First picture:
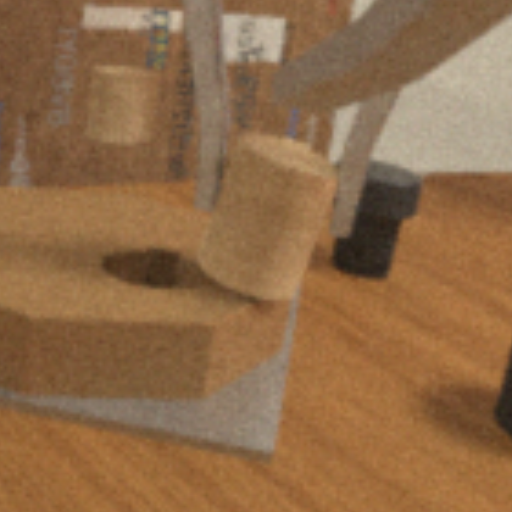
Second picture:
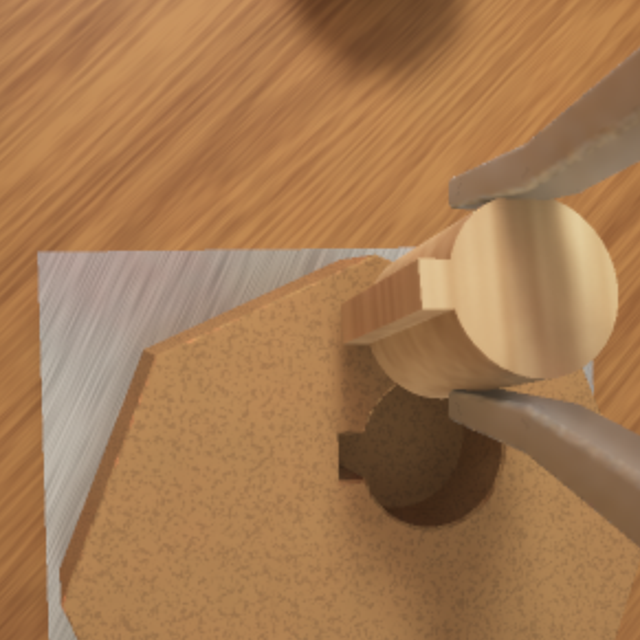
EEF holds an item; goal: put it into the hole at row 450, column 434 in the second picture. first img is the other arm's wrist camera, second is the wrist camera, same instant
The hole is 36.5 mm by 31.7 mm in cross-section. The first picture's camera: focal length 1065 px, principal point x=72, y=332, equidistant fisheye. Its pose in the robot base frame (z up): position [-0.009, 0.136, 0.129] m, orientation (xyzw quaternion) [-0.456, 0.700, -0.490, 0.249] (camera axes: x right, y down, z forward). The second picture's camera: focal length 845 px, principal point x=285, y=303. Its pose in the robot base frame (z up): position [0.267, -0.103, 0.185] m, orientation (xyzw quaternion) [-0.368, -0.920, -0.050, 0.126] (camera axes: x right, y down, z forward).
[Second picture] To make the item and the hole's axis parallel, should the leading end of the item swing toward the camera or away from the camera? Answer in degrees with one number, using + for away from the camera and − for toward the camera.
-3
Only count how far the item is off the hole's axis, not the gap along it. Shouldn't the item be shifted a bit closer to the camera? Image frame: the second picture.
No
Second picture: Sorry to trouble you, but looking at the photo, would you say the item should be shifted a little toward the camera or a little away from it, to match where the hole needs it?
away
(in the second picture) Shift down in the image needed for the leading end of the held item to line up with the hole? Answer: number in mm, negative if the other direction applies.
25.4
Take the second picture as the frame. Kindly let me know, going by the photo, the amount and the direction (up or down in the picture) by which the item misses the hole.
Up, 25.4 mm
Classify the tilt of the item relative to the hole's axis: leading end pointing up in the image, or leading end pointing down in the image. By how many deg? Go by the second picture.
11° down
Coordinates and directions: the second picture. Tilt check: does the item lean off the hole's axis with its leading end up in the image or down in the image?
Down
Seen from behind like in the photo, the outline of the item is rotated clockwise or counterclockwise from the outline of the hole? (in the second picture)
clockwise
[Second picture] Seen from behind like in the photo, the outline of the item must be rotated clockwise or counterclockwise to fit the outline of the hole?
counterclockwise
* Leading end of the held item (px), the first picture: x=245, y=274
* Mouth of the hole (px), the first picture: x=154, y=268
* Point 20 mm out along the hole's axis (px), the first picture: x=163, y=202
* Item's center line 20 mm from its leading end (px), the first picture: x=269, y=211
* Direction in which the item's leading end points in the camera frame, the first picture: [-0.28, 0.86, 0.42]
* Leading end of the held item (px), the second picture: x=435, y=323
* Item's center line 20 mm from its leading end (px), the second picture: x=483, y=304
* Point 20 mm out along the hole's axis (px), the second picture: x=482, y=469
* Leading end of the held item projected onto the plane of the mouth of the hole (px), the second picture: x=429, y=323
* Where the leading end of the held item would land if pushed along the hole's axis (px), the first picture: x=244, y=284
